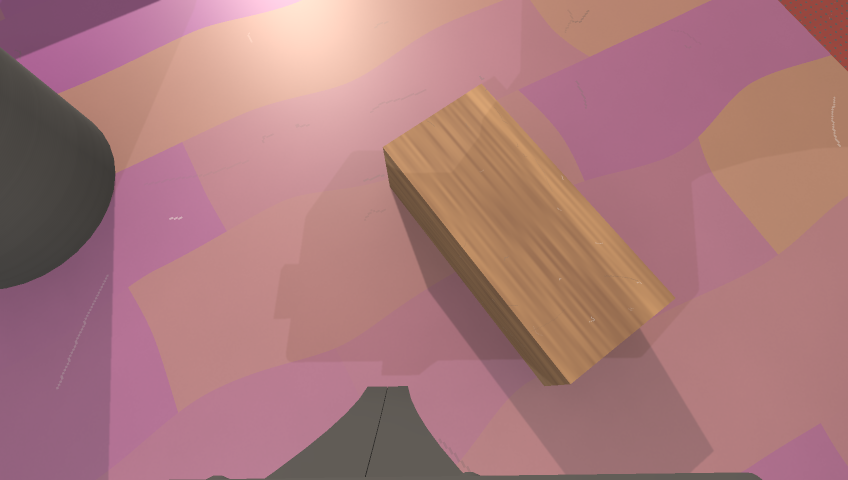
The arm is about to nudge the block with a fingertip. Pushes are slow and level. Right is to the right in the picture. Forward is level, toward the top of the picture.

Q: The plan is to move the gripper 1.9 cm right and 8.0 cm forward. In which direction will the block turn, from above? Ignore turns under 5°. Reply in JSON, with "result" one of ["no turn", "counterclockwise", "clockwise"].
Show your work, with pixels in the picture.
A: The push goes from [388, 392] to [448, 150].
In the picture, it goes mostly up.
The center of mass is at [512, 234]. Projected to the push's height, it's at [510, 239].
The push's line passes left of the center of mass.
Pushing up, left of the center of mass, turns it clockwise.
Answer: {"result": "clockwise"}
